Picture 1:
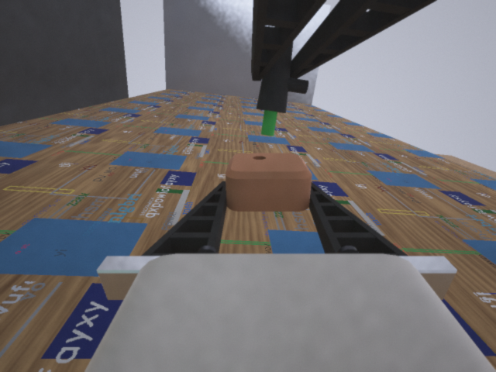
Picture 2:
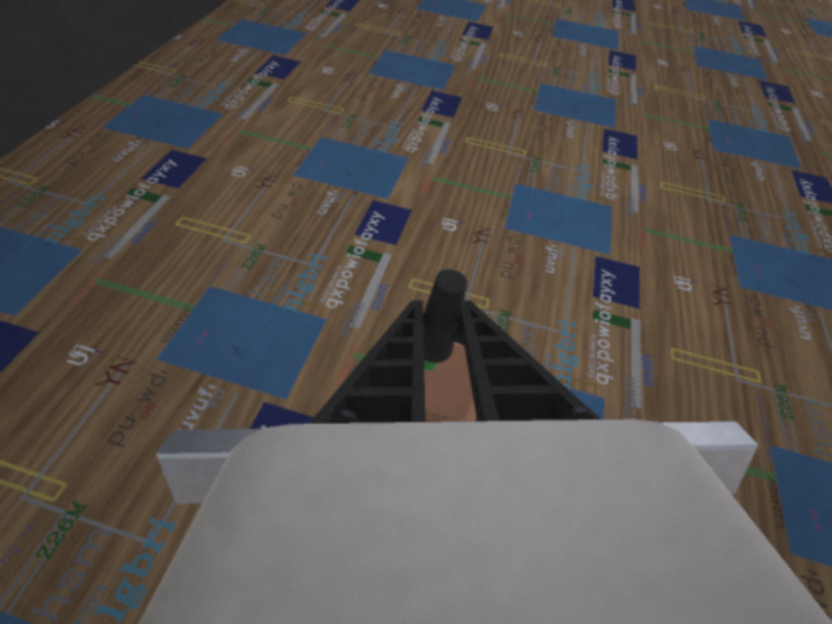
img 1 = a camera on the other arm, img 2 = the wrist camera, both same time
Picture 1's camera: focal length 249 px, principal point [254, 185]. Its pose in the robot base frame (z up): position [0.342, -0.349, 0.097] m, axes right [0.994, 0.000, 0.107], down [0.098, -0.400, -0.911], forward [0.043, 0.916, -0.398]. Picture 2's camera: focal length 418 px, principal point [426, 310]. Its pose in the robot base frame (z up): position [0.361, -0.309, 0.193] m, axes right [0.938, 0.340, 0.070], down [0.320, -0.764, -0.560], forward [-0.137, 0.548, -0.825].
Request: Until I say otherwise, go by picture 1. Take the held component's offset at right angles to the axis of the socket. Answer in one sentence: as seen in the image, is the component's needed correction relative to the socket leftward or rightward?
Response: Its needed correction is leftward.

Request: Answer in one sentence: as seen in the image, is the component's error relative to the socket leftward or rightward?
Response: Its error is rightward.

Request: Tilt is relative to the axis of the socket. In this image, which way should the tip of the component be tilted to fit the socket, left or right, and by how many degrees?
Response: Right, 8 degrees

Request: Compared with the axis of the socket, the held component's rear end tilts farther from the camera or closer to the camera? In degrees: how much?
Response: 7° farther

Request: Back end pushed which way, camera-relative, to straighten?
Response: Toward the camera.

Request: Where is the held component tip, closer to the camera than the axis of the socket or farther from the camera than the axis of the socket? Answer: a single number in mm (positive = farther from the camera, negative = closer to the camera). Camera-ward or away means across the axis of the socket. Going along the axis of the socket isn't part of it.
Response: -8.6

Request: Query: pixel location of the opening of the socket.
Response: [259, 157]

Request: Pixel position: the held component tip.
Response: [267, 135]

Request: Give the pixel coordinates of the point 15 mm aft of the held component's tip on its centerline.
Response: [273, 95]

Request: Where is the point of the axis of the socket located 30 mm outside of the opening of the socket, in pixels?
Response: [259, 85]

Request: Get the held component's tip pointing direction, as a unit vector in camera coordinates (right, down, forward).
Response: [-0.14, 0.95, 0.27]

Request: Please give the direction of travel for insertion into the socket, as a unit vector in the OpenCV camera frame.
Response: [0.00, 0.93, 0.38]

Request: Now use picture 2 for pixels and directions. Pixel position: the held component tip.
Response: [428, 363]

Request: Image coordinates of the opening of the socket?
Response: [430, 357]

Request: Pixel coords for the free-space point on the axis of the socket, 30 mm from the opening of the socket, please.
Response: [428, 304]

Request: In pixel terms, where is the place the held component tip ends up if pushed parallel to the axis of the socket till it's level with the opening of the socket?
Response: [429, 381]

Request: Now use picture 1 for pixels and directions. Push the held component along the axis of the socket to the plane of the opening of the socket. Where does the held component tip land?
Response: [266, 163]
